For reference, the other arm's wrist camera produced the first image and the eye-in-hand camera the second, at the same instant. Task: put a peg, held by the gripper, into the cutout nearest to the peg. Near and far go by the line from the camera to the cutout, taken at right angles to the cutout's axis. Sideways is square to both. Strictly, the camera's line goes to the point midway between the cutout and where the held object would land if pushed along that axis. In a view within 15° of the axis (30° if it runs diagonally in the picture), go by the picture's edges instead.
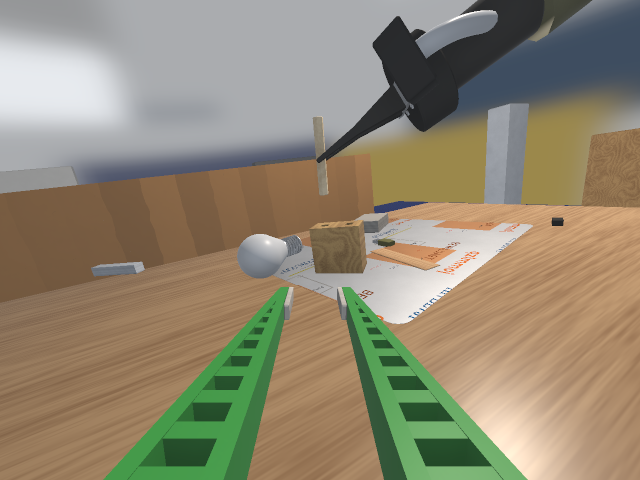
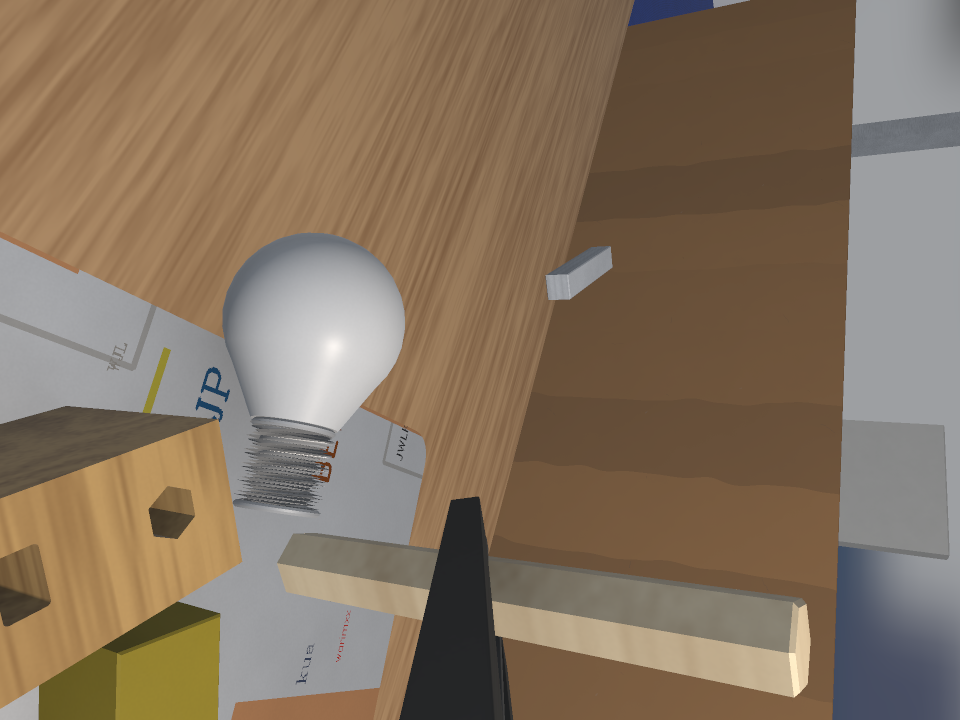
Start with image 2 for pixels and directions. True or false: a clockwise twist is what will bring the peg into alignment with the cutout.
True
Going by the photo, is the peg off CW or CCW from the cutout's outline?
It's off 6° CCW.
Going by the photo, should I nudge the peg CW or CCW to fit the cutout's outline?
Nudge it 6° CW.
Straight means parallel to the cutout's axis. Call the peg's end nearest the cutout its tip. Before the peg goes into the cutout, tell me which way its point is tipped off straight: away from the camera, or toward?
Away
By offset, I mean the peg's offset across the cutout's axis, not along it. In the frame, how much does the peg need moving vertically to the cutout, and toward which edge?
4.1 mm, toward the top edge
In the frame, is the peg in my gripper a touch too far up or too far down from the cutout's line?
down
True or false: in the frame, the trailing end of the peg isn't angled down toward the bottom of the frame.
True
